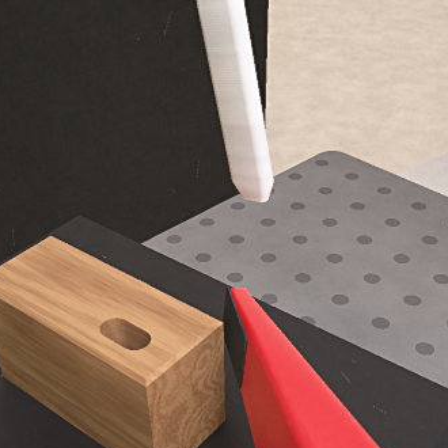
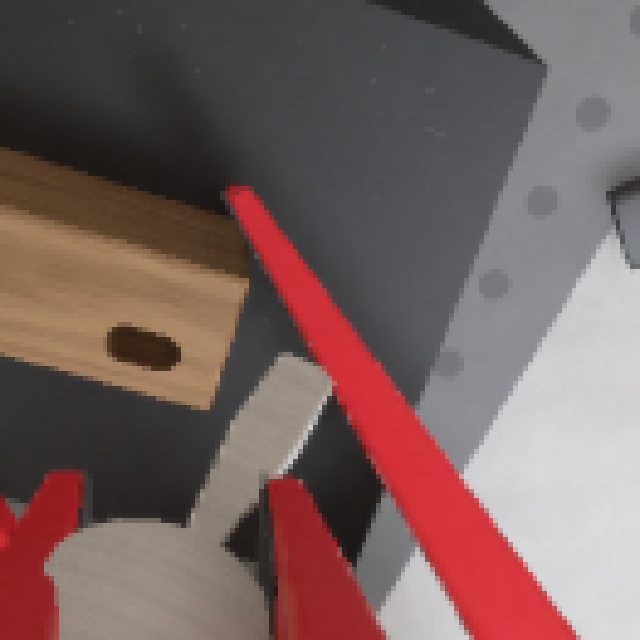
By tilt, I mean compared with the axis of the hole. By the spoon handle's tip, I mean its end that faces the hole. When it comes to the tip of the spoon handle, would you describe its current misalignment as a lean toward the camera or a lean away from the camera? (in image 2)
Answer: Away
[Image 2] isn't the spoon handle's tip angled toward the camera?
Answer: no
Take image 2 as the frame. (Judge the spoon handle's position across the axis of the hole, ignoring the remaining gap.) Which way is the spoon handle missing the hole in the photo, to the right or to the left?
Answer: It's missing it to the right.
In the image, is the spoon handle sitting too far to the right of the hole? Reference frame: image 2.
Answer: Yes
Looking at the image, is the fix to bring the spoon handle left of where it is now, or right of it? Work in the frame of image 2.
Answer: The fix is to bring it left.
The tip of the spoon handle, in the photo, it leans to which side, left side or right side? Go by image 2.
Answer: right
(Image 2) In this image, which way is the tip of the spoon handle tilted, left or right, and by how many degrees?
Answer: Right, 13.4 degrees
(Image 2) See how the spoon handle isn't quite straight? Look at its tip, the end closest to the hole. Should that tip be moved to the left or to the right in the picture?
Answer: Left
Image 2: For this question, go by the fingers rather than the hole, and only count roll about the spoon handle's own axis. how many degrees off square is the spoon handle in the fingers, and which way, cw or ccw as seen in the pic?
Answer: 22.1° cw
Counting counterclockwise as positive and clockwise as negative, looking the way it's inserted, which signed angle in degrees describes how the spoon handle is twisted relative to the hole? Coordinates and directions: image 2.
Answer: -6.9°
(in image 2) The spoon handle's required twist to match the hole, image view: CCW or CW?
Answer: CCW
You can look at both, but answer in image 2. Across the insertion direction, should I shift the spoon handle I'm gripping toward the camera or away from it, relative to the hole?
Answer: I should shift it away from the camera.
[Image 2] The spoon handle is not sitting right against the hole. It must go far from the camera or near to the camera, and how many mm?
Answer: Far from the camera, by 10.9 mm.
